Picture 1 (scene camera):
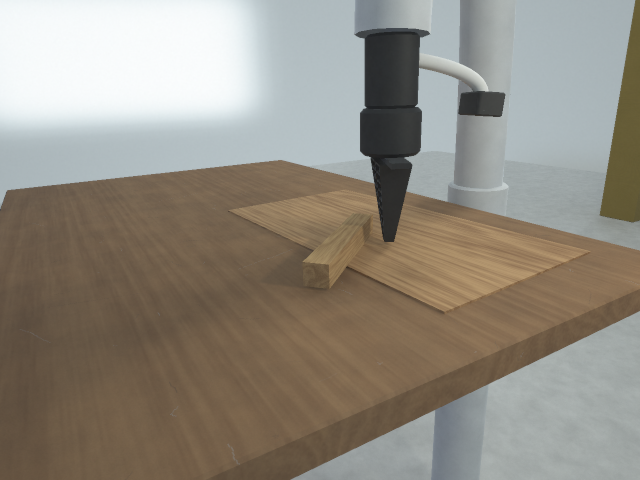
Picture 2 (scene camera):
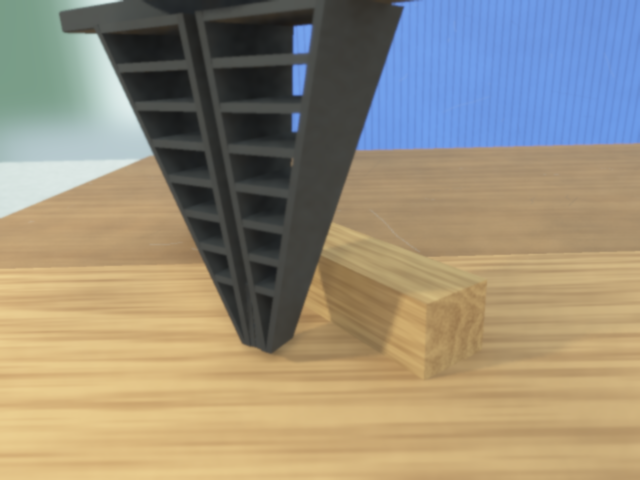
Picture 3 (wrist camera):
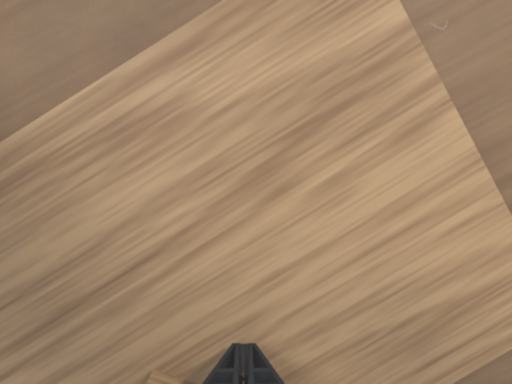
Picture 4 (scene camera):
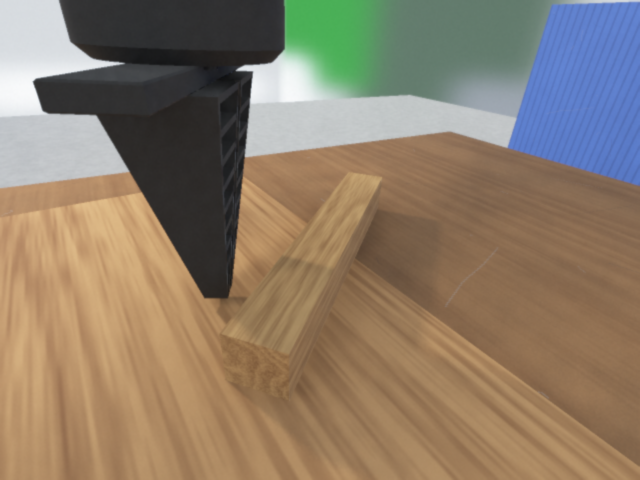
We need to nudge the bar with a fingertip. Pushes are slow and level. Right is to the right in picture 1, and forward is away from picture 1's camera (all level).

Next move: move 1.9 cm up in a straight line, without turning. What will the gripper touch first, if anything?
Nothing
